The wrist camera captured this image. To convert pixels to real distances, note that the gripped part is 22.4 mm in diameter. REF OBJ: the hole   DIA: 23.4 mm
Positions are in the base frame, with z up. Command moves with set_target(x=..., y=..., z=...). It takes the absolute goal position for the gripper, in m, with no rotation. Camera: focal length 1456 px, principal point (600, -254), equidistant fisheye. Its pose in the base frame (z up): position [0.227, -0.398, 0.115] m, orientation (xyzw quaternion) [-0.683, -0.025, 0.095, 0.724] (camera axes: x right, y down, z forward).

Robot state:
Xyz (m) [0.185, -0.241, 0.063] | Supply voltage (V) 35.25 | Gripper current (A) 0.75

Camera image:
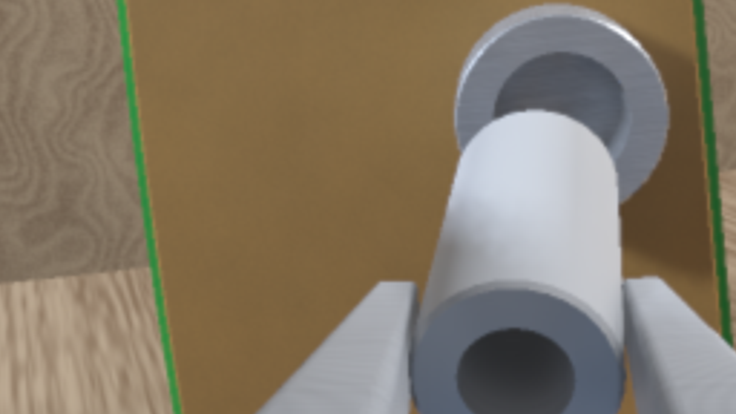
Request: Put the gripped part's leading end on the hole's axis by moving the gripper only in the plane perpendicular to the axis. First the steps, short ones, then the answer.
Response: Now at [0.185, -0.241, 0.063]
Move by [0.006, 0.002, 0.001]
x: 0.185 + 0.006 = 0.191
y: -0.241 + 0.002 = -0.239
z: 0.063 + 0.001 = 0.064
Answer: set_target(x=0.191, y=-0.239, z=0.064)
